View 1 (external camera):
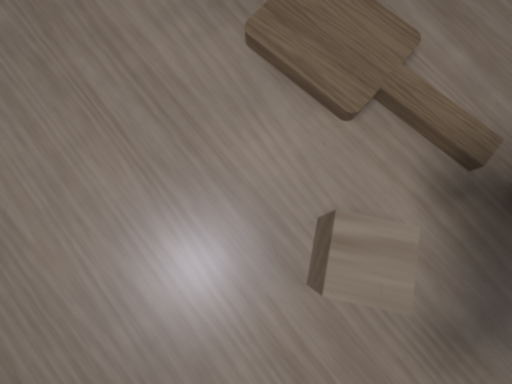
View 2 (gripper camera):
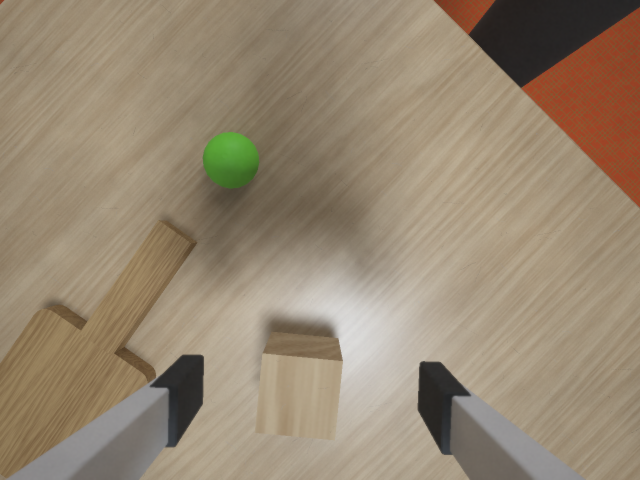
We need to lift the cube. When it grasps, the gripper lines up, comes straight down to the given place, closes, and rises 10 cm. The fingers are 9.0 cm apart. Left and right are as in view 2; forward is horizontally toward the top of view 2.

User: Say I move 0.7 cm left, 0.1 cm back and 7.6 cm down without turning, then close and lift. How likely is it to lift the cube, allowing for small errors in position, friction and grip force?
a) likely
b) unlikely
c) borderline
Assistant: c

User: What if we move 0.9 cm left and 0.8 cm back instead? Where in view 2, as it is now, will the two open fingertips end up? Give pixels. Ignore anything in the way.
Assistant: (181, 398) and (395, 404)

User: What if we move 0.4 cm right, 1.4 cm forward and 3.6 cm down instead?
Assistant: (232, 326) and (408, 331)

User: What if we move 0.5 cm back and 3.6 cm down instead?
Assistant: (224, 362) and (399, 367)

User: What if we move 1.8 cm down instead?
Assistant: (214, 365) and (408, 371)
